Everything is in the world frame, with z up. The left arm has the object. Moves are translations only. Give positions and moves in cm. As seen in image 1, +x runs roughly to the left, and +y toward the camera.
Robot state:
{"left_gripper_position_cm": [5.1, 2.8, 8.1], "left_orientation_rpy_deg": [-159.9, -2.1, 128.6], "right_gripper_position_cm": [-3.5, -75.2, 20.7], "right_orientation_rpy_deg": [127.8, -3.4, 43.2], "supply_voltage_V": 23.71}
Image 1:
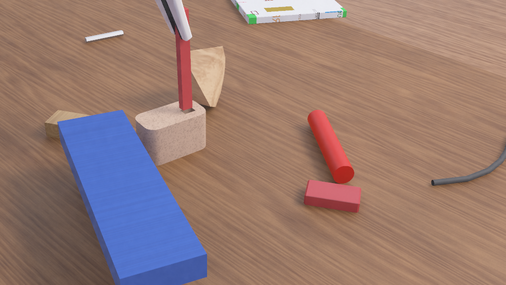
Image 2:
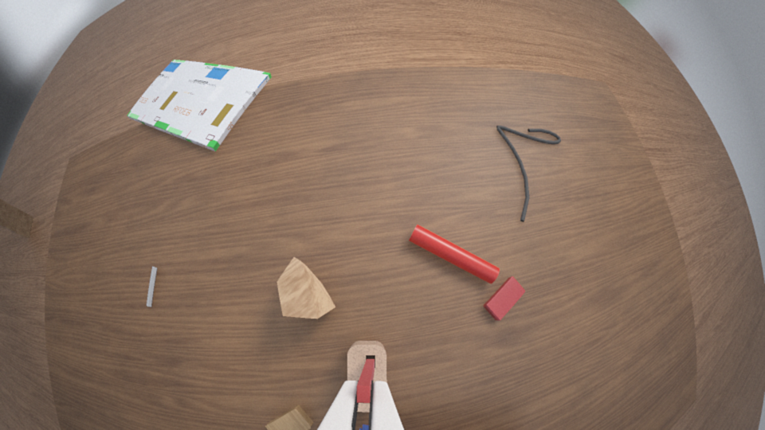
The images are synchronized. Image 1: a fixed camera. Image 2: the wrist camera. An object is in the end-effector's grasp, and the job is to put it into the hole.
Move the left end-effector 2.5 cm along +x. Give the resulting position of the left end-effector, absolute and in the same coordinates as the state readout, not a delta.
[7.6, 2.8, 8.1]
